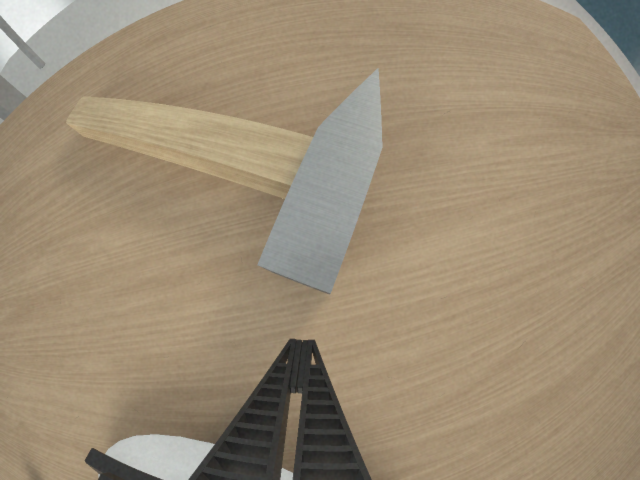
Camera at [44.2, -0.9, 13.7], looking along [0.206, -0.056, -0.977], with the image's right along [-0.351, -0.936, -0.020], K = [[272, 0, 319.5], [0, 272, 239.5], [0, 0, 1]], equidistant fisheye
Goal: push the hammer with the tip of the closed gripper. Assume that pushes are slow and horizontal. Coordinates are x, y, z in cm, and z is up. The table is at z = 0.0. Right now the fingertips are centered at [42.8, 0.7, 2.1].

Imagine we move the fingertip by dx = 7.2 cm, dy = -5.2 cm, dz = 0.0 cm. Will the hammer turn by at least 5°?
Yes.

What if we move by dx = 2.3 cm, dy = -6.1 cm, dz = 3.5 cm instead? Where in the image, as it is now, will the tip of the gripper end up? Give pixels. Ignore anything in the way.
[442, 221]

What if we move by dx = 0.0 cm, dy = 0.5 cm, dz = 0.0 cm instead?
[291, 346]
